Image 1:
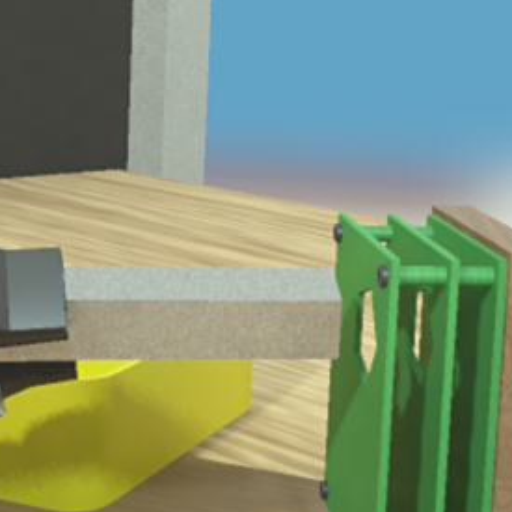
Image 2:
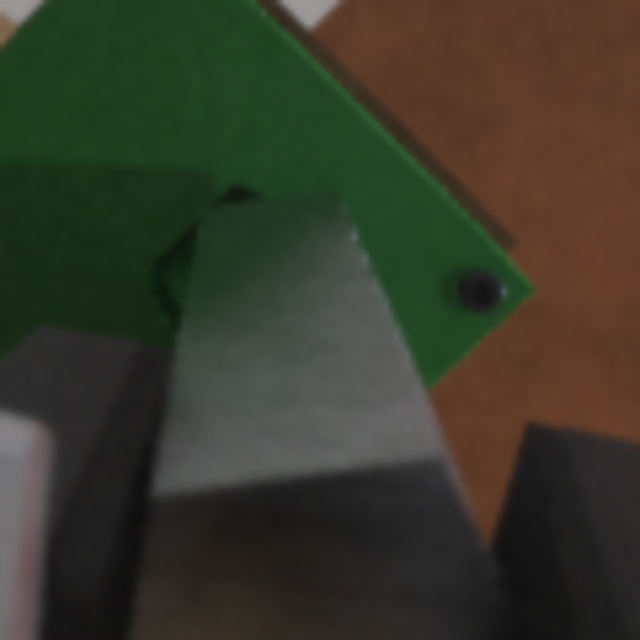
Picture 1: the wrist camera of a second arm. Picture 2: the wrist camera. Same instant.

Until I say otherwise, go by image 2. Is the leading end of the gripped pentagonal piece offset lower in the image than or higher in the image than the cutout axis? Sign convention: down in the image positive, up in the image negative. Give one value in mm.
-3

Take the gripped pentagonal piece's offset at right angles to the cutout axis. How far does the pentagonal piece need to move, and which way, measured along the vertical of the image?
3 mm toward the bottom

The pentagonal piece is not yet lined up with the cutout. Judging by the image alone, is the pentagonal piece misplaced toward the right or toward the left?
Toward the right

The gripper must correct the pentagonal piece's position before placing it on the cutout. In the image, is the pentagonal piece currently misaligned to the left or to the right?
To the right
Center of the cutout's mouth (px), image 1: [364, 333]
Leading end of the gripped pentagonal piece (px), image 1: [332, 318]
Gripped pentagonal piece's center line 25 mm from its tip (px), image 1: [241, 317]
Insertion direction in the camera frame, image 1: [0.98, 0.03, 0.21]
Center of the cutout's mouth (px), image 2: [253, 292]
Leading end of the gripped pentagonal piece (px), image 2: [280, 286]
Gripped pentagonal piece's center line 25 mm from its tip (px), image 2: [286, 341]
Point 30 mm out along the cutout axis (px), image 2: [255, 357]
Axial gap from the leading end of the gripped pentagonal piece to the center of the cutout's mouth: 9 mm
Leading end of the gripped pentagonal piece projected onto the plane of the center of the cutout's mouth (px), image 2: [278, 269]
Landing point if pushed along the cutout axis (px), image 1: [365, 318]
